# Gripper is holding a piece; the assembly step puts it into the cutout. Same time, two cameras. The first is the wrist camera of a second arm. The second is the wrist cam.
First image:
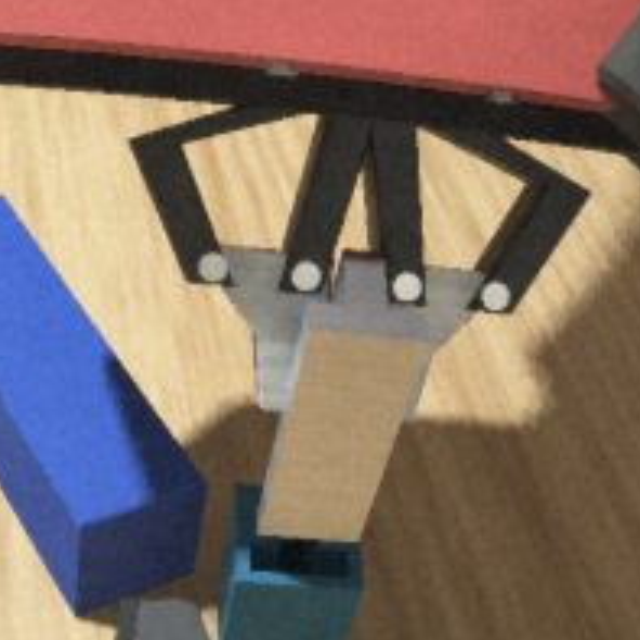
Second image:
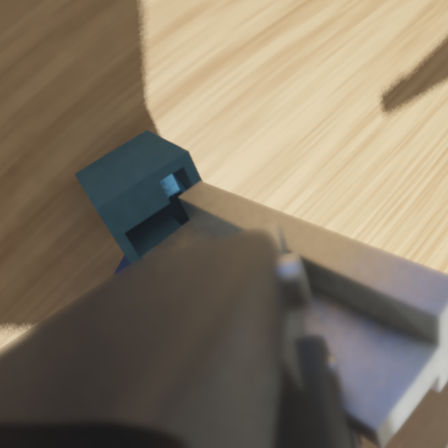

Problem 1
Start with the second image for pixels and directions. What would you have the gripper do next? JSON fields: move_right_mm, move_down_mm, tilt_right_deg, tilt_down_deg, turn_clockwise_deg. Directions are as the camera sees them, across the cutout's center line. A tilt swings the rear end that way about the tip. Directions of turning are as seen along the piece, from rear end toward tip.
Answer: {"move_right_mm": 0.2, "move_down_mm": -0.1, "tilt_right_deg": -7, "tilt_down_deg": 2, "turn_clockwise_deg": 0}
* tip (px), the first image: (307, 496)
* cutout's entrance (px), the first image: (298, 535)
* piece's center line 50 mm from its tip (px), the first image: (359, 315)
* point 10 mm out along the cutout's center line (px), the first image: (306, 501)
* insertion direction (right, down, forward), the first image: [-0.11, 0.71, 0.70]
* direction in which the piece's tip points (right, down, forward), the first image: [-0.11, 0.62, 0.78]
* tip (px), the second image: (184, 241)
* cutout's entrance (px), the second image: (166, 222)
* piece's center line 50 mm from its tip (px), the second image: (389, 362)
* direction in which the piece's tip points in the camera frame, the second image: [-0.66, -0.23, 0.72]
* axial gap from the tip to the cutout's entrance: 10.9 mm
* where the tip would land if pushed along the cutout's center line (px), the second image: (165, 223)
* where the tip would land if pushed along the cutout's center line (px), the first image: (298, 534)
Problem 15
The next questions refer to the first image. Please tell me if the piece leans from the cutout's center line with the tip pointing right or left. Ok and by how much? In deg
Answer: left, 1 degree
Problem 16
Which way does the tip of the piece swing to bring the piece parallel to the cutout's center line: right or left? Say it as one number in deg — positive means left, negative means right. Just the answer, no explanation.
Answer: -1
